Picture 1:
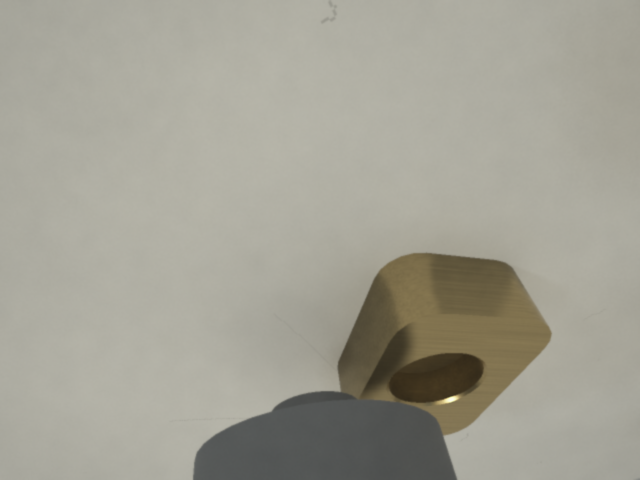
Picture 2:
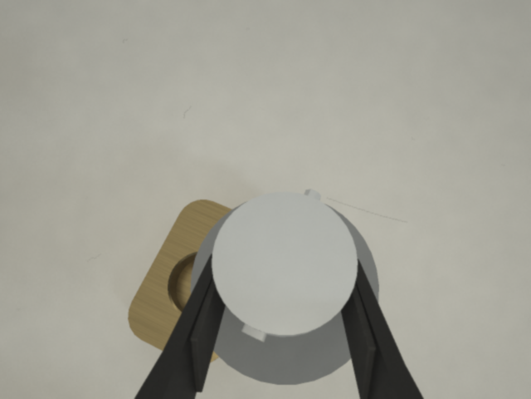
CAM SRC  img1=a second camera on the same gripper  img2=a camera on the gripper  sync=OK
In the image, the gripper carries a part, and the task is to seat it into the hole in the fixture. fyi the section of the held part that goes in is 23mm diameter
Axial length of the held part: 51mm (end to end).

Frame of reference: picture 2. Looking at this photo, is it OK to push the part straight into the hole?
No. Swing the part's rear end 4 degrees toward the bottom of the picture, pivoting on its tip. Shift the part 30.6 mm to the left and 3.1 mm toward the top of the picture. Then slide it straight in.

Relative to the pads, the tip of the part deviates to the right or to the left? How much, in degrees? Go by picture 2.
0 degrees

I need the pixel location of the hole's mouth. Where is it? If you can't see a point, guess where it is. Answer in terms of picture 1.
(436, 381)

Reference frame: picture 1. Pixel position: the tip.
(315, 411)

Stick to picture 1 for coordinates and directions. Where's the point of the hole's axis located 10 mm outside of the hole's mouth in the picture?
(449, 421)

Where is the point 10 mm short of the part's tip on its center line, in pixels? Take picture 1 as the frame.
(320, 455)

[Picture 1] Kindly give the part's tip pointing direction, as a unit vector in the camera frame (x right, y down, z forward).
[-0.12, -0.71, 0.69]

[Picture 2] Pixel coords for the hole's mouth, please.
(201, 284)

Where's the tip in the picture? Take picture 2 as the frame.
(283, 292)

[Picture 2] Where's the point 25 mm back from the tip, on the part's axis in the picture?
(283, 279)

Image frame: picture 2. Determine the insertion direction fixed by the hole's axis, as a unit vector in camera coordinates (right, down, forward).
[0.03, 0.32, 0.95]

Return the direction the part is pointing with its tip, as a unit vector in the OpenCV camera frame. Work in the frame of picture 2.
[0.05, 0.39, 0.92]

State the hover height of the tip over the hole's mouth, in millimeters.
3.4

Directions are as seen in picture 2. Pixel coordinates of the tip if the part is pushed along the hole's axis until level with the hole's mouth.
(283, 292)

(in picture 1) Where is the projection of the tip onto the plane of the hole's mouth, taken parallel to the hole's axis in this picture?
(314, 398)
